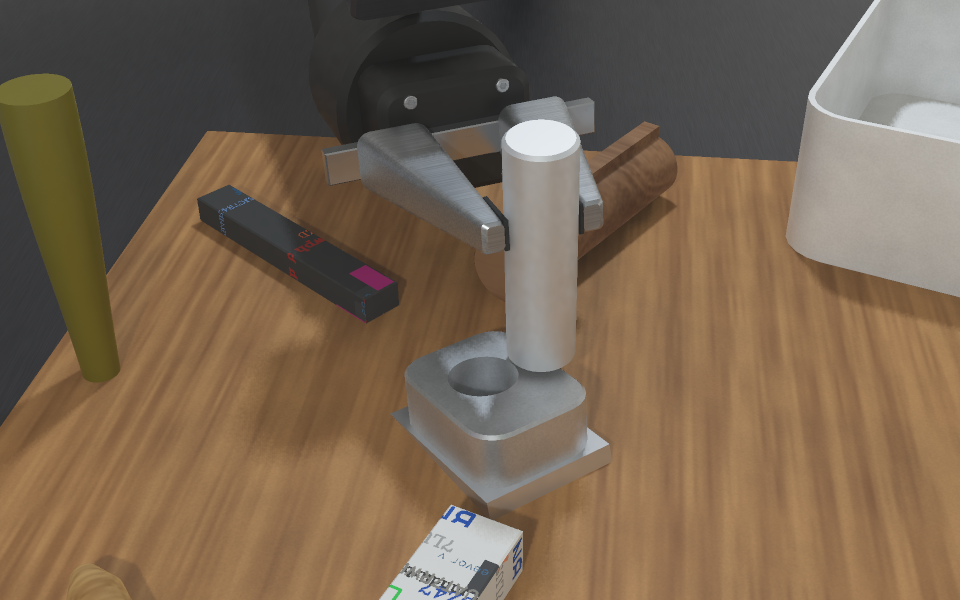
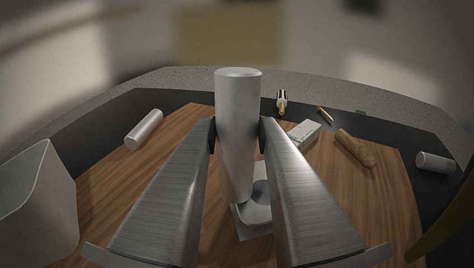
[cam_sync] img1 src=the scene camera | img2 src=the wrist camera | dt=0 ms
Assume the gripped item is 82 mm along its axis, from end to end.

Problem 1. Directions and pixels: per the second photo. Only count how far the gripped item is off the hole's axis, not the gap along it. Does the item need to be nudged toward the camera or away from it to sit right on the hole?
Away from it

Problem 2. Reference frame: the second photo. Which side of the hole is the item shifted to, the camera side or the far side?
The camera side, 4.5 mm.

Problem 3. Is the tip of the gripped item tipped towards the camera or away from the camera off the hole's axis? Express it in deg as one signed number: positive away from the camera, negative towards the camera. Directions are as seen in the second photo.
-8.7

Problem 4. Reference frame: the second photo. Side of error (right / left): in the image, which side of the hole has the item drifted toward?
Left

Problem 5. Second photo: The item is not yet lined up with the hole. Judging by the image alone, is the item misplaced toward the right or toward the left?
Toward the left

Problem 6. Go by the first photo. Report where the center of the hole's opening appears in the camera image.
(483, 376)

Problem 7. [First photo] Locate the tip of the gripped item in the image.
(540, 351)

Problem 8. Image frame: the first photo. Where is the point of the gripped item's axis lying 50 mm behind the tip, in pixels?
(540, 227)

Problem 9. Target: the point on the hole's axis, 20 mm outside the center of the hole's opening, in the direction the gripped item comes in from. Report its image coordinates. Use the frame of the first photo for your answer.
(478, 323)

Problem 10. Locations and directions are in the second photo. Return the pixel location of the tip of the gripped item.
(235, 192)

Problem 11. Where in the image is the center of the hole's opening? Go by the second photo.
(264, 191)

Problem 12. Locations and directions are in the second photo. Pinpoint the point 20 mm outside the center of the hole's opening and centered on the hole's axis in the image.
(268, 174)

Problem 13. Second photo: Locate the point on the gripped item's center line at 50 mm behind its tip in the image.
(236, 129)

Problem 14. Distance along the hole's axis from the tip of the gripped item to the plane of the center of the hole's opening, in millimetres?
2.6 mm

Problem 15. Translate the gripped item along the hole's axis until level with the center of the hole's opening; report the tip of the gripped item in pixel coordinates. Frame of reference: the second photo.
(235, 194)

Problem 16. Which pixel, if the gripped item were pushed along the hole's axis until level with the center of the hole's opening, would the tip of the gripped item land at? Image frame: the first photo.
(541, 358)

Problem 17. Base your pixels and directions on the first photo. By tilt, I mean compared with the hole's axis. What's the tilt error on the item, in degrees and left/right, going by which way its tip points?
1.8° left
